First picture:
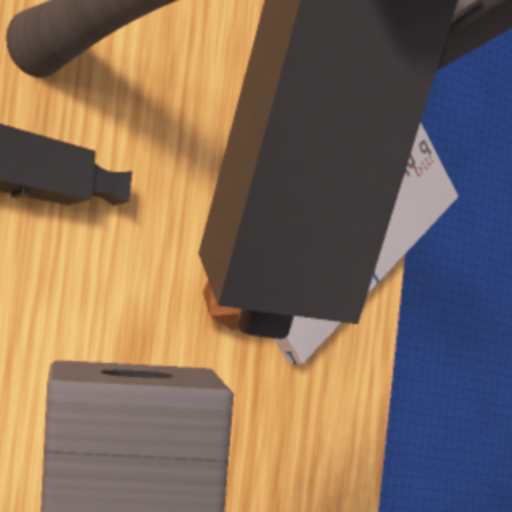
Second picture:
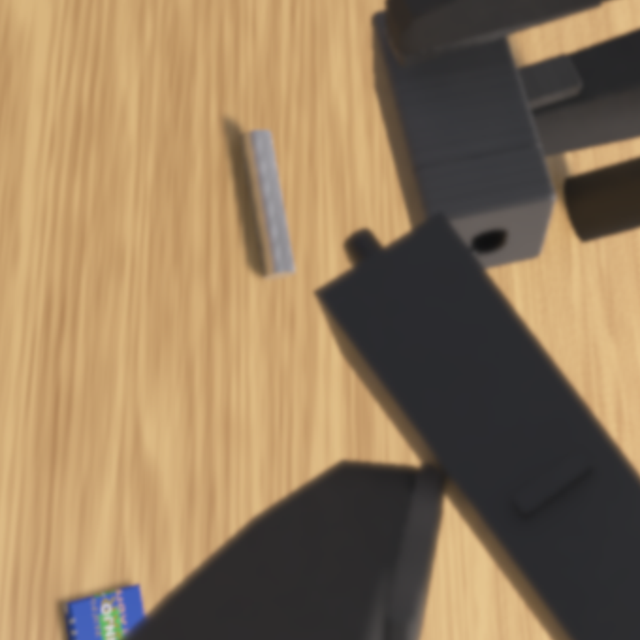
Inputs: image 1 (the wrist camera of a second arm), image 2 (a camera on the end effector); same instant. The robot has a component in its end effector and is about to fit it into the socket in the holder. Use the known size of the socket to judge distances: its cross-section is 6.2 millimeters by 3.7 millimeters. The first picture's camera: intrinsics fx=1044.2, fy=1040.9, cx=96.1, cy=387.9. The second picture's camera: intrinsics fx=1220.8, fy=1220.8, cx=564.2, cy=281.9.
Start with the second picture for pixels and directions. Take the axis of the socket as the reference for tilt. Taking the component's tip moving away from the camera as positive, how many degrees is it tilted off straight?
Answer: 4.3°
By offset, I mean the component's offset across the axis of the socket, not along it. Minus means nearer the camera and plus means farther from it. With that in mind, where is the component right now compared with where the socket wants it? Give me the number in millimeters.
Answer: -15 mm
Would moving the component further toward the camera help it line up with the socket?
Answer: No
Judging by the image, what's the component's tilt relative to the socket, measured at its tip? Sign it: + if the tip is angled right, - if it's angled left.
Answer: -20.6°
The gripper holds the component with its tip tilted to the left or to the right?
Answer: The tip is tilted to the left.
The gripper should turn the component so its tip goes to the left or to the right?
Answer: So the tip goes to the right.
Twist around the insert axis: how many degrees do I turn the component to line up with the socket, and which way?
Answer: 4.9°, clockwise
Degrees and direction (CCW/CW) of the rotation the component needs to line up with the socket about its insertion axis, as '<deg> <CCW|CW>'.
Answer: 4.9 CW
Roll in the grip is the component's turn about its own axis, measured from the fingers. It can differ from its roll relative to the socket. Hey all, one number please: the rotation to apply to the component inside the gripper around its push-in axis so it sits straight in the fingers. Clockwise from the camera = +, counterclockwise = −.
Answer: 4.8°
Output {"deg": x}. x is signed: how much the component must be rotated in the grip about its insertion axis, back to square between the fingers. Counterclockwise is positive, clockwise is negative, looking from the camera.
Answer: {"deg": -4.8}
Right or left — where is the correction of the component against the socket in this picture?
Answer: Right
